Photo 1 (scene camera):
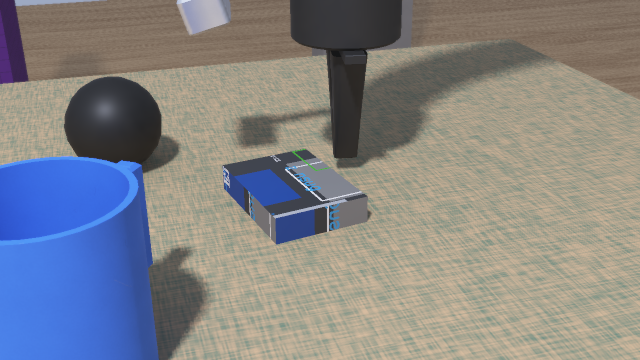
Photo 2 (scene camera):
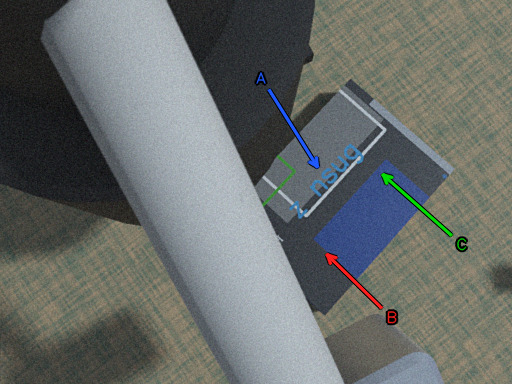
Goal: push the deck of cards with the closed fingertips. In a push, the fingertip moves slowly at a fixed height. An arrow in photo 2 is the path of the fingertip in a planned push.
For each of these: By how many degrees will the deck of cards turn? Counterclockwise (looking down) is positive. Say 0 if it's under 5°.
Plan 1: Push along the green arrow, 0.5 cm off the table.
24
